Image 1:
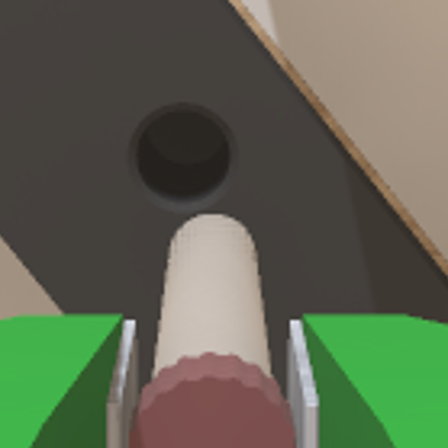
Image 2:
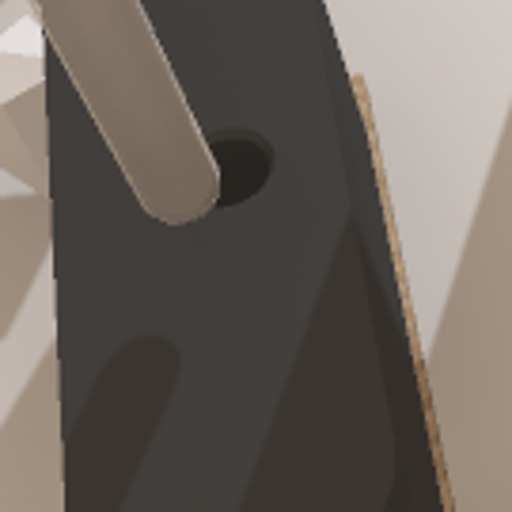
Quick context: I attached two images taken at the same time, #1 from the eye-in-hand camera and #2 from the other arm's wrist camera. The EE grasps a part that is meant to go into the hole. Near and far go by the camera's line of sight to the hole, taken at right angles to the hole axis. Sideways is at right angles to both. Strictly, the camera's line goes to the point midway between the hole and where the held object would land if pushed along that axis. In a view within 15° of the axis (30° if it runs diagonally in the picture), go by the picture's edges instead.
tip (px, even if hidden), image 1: (212, 254)
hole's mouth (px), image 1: (183, 157)
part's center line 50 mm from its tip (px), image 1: (212, 375)
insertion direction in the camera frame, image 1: [0.00, -0.10, 0.99]
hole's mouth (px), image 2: (225, 167)
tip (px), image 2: (183, 193)
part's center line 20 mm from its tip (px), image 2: (112, 53)
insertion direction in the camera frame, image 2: [0.12, 0.52, 0.85]
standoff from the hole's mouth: 7 mm
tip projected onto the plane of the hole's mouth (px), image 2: (205, 235)
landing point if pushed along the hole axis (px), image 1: (212, 242)
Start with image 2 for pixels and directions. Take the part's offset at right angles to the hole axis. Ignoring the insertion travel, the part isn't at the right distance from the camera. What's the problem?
It's too close to the camera.
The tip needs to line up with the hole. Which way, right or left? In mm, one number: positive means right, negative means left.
5
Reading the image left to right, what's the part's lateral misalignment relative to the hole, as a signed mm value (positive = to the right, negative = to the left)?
-5 mm
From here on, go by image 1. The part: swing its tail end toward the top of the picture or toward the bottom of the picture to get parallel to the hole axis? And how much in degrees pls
0°
